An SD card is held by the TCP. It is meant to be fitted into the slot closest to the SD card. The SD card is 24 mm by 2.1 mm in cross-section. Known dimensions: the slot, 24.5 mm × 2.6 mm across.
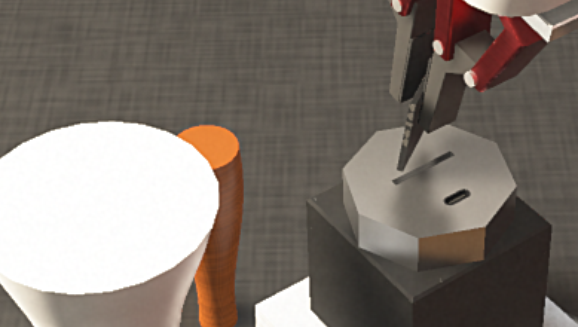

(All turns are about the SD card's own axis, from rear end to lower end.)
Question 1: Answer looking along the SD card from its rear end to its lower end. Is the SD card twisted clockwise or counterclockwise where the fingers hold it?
counterclockwise
